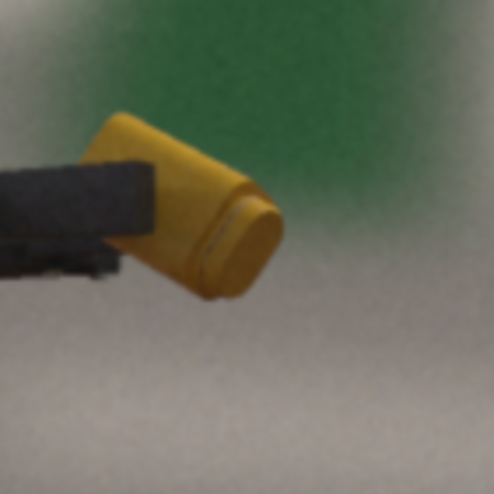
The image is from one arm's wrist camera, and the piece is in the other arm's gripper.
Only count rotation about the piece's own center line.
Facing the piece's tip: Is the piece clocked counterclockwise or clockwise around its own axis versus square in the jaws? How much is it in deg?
clockwise, 20 degrees
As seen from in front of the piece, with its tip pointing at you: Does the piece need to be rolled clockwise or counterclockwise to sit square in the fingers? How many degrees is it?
counterclockwise, 20 degrees
